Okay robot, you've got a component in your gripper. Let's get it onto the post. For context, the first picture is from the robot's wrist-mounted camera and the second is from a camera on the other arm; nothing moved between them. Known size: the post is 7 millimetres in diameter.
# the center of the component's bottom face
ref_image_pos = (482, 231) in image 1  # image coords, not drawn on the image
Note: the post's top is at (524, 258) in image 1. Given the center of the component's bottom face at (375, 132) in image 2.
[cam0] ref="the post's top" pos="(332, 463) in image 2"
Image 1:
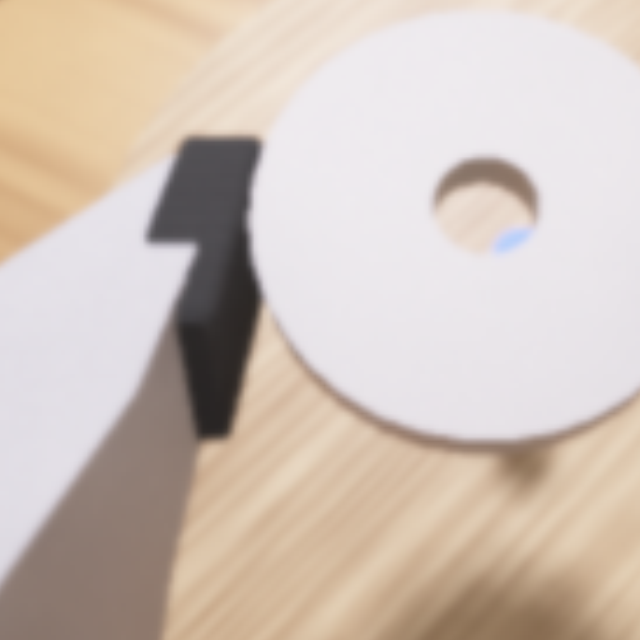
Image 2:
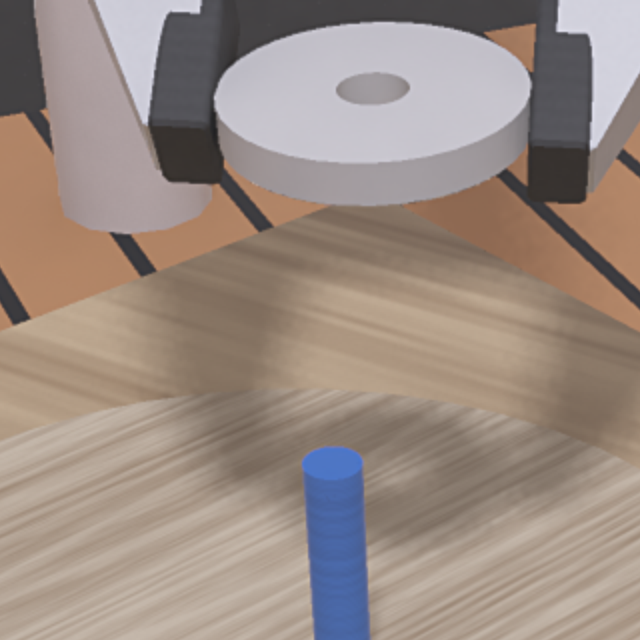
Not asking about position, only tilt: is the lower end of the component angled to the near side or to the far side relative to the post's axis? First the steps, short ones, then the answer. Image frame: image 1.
Lower end at (482, 231)
10 mm back along its center line: (489, 174)
If it were straight, that would be at (485, 179)
The difference has a component of 5.5 px to the far side
At about 13.42 px/mm, that's 5.5 / 13.42 = 0.4 mm
Its back end leans asin(0.4 / 10) = 2° that way, so its lower end points to the near side
Answer: near side

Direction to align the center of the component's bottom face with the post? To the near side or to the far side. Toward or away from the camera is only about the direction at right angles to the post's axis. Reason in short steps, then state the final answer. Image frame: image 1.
Image 1: lower end at (482, 231), post at (524, 258)
Image 2: lower end at (375, 132), post at (332, 463)
Let g be the gap along the axis, d the offset away from image 1's camera, and s the offset to the right in image 1
s ≈ -3.9 mm
In image 1 it looks 1.5 mm out along the axis: 0.34 g + 0.94 d + 0.04 s = 1.5
In image 2 it looks 35.2 mm out along the axis: 0.84 g - 0.53 d + 0.14 s = 35.2
Solving: g = 35.6 mm, d = -11.1 mm
Answer: far side

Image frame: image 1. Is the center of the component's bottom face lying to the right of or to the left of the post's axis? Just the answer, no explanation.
left
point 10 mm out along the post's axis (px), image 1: (529, 224)
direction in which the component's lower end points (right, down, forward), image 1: [-0.05, 0.48, 0.88]
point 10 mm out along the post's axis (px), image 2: (328, 388)
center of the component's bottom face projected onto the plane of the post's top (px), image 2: (385, 416)
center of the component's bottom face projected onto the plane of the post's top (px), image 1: (475, 355)
